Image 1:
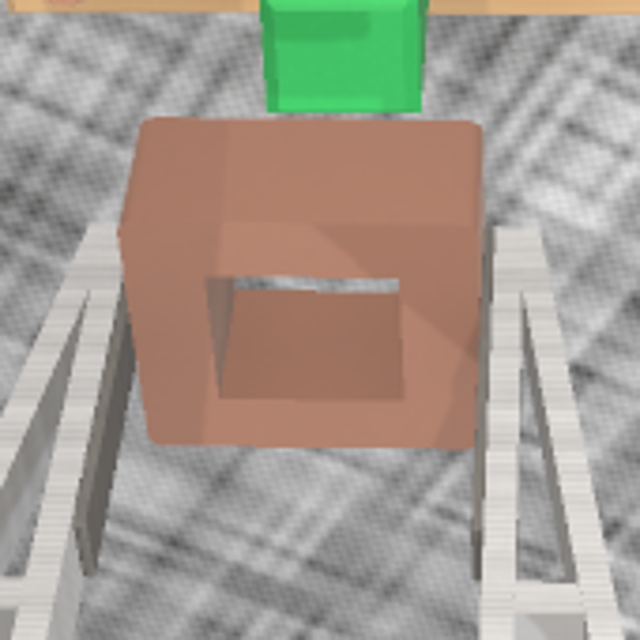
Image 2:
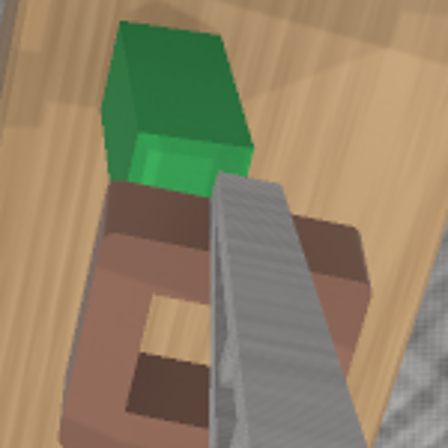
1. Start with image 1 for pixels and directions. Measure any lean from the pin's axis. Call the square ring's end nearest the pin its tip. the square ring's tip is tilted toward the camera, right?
yes
